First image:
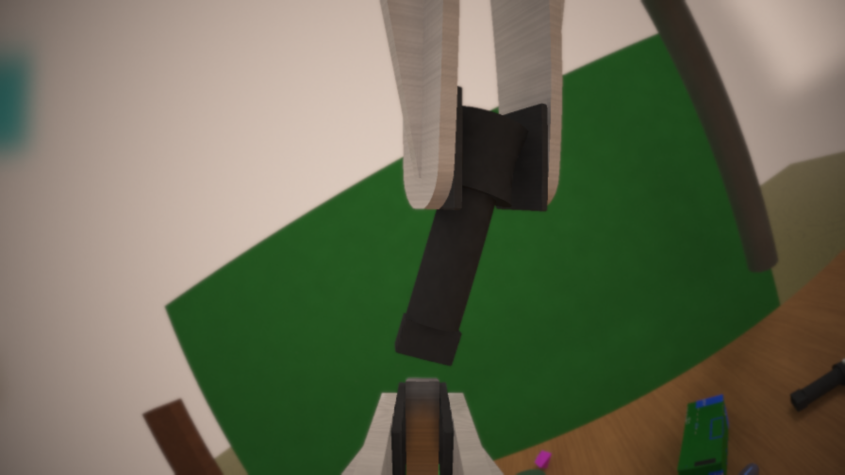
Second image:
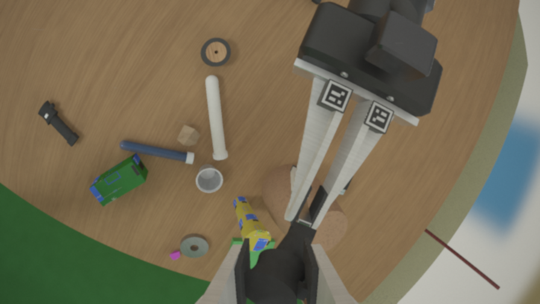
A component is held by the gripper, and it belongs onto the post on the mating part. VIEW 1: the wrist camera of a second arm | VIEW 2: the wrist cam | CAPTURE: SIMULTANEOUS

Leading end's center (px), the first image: [422, 355]
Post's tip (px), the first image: [422, 377]
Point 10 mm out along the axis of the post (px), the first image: [422, 343]
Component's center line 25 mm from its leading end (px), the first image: [447, 272]
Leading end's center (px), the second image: [302, 231]
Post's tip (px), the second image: [304, 223]
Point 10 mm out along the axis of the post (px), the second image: [305, 230]
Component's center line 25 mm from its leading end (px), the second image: [294, 247]
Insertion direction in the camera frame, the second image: [0.07, -0.17, 0.98]
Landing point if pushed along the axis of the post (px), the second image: [302, 227]
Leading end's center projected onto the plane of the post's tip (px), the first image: [422, 374]

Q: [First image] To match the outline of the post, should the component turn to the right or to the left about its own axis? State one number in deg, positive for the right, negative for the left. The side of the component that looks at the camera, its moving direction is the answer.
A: -5

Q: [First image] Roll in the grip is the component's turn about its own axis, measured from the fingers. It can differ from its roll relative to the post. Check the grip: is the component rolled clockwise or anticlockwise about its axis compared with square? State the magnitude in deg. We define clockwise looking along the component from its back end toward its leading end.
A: Clockwise, 20°

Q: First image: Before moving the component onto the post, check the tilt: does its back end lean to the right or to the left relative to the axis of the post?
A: Right

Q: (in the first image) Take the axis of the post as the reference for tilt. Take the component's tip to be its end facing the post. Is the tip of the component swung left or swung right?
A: It's swung left.

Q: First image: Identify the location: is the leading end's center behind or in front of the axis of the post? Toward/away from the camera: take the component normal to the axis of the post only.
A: Behind

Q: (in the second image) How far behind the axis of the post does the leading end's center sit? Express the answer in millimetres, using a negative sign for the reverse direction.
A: 3.0

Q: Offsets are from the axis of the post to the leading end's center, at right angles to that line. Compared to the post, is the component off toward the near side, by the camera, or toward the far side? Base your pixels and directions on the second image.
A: Toward the far side, 3.0 mm.
